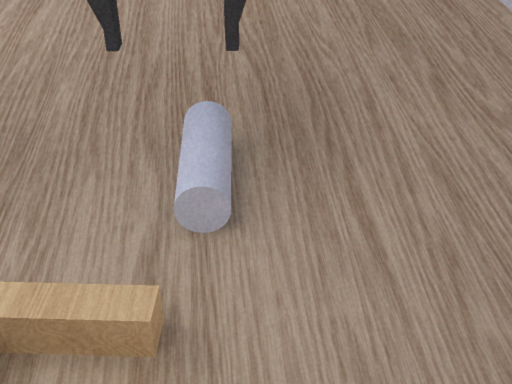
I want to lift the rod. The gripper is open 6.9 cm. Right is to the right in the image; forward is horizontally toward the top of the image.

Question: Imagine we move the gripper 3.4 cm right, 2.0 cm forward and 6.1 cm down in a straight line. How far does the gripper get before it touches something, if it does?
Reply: All the way
